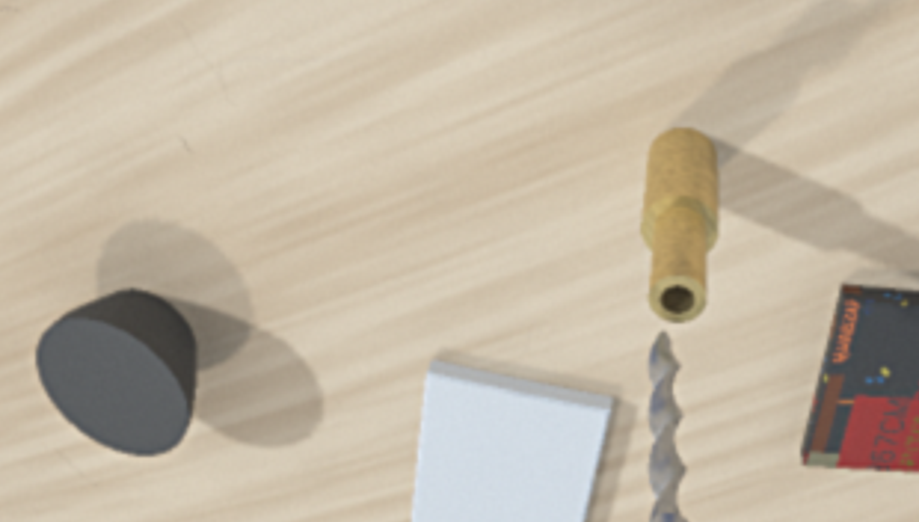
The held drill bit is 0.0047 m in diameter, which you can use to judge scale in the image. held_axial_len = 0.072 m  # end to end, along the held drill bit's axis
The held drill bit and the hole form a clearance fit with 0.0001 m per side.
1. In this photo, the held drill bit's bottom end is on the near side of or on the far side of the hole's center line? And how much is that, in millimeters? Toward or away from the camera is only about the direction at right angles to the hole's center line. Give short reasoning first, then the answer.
Leading end at (664,344), hole at (677,299)
Gap along the axis ≈ 0.4 mm
Pushed straight in, it lands at (664,343)
Its miss has a component of 43.9 px to the far side
Scale that way ≈ 5.61 px/mm
Offset = 43.9 / 5.61 = 7.8 mm
So: Far side, 7.8 mm

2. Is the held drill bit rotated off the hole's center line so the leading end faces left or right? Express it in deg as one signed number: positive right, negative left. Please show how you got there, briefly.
Leading end at (664,344)
30 mm back along its center line: (667,473)
If it were straight, that would be at (657,490)
The difference has a component of 9.6 px right
At about 8.28 px/mm, that's 9.6 / 8.28 = 1.2 mm
Its rear end leans asin(1.2 / 30) = 2° that way, so its leading end points left
So: -2

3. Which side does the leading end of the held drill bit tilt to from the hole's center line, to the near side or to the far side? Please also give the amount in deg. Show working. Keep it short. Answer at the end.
If it were straight, the held drill bit would be seen about 37° from end-on
It's seen about 32° from end-on
Its rear end leans 37 - 32 = 5° to the near side, so its leading end points to the far side
So: Far side, 5°
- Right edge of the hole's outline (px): (695,300)
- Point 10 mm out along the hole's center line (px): (676,342)
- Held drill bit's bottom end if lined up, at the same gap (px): (677,301)
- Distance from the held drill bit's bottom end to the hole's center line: 8.0 mm
